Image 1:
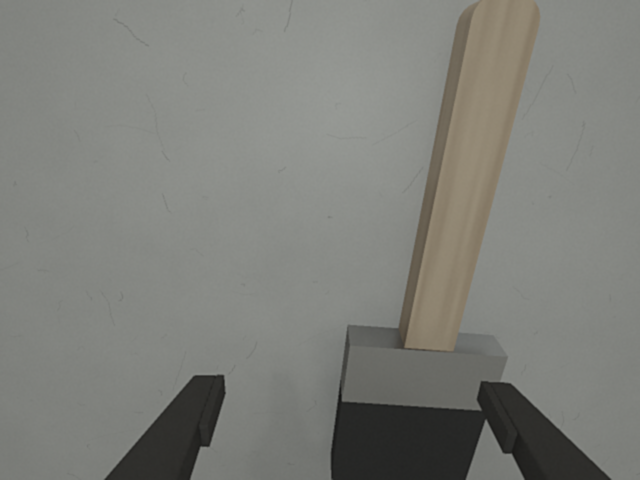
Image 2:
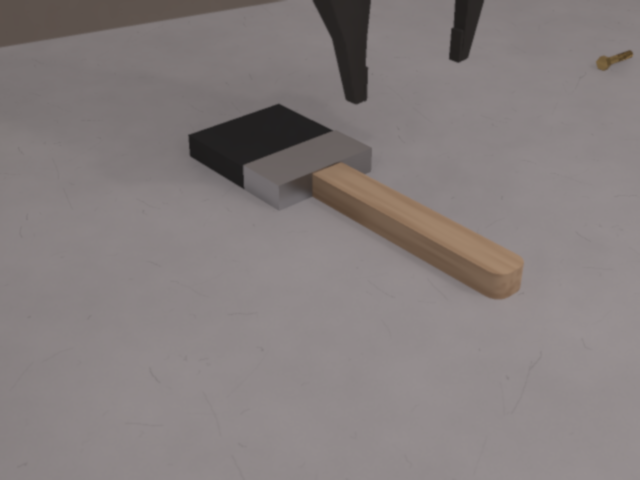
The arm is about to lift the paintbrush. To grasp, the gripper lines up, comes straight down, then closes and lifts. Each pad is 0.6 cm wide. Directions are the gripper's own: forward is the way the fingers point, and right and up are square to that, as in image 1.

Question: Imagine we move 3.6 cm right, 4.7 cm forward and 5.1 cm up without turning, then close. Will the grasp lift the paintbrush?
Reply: Yes

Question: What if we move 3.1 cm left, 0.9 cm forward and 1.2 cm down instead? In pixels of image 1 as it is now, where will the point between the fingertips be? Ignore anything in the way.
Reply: (236, 393)

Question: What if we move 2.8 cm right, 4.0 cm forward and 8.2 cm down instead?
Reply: (399, 471)

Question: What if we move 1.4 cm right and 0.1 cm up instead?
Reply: (410, 383)
